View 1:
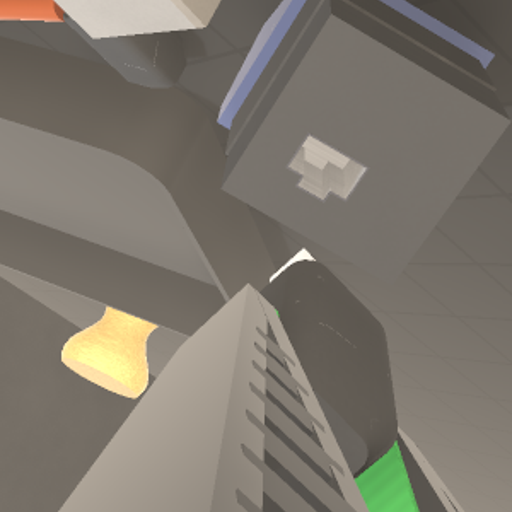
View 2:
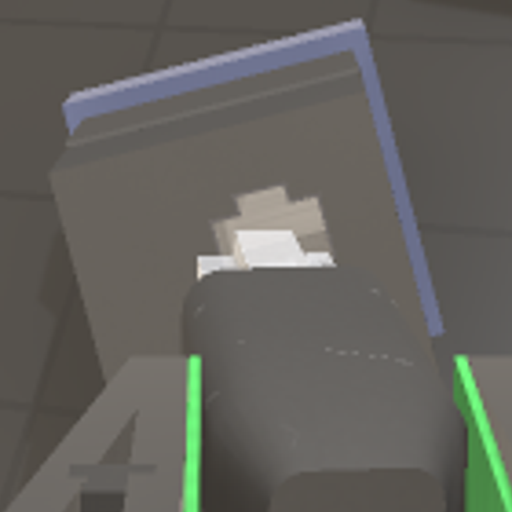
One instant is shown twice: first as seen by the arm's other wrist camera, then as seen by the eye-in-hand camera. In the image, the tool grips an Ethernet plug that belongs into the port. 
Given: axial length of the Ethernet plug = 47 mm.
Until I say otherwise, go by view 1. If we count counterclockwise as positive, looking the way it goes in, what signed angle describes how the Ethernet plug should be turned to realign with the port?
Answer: 15°
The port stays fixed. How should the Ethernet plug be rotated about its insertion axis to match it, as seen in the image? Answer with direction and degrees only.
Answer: counterclockwise 15 degrees
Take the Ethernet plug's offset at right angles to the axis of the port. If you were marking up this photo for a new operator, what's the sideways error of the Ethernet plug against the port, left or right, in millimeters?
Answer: Left, 2.7 mm
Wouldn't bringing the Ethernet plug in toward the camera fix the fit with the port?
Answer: Yes
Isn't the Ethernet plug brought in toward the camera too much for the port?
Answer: No
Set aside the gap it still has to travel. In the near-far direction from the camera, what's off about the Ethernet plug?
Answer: It's too far from the camera.
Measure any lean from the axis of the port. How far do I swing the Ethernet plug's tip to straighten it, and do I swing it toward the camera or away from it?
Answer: 9°, toward the camera
